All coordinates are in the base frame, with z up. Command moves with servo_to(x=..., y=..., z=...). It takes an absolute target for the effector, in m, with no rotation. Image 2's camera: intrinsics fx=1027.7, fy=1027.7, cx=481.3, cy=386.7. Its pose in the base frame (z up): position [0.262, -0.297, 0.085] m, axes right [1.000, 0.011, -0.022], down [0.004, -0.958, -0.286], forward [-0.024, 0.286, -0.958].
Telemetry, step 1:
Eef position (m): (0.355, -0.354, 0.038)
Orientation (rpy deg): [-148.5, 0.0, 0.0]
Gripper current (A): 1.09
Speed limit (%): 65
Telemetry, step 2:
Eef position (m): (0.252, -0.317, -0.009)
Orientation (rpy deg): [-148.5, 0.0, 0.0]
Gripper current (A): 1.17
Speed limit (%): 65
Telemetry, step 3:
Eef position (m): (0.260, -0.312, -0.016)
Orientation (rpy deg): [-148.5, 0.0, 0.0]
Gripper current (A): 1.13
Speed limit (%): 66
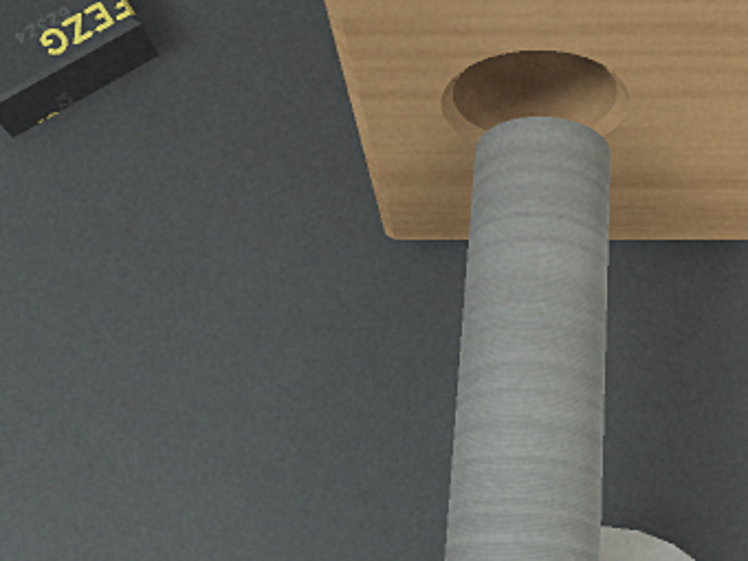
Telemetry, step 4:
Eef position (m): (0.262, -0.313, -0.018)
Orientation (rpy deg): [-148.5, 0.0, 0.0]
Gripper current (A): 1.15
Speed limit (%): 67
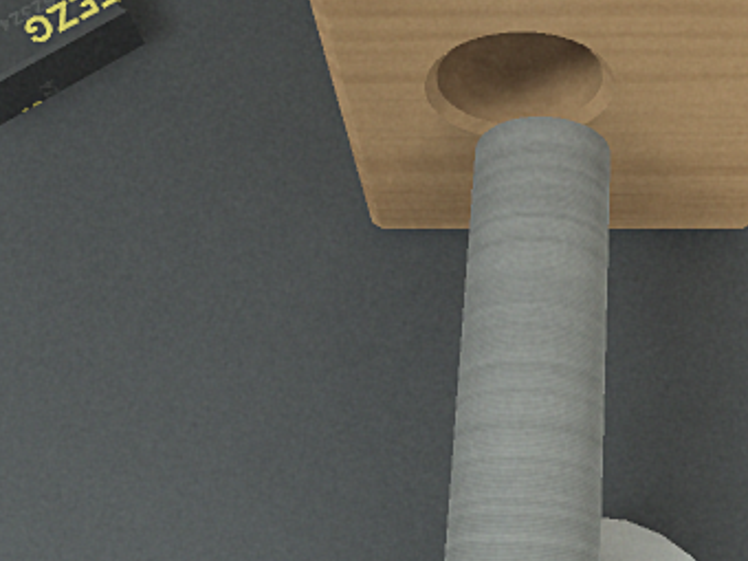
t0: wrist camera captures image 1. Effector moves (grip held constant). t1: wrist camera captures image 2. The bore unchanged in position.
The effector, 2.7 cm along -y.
servo_to(x=0.262, y=-0.340, z=-0.018)

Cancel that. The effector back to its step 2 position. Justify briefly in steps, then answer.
Now at (0.262, -0.313, -0.018)
Move by (-0.010, -0.004, 0.009)
x: 0.262 - 0.010 = 0.252
y: -0.313 - 0.004 = -0.317
z: -0.018 + 0.009 = -0.009
Answer: servo_to(x=0.252, y=-0.317, z=-0.009)
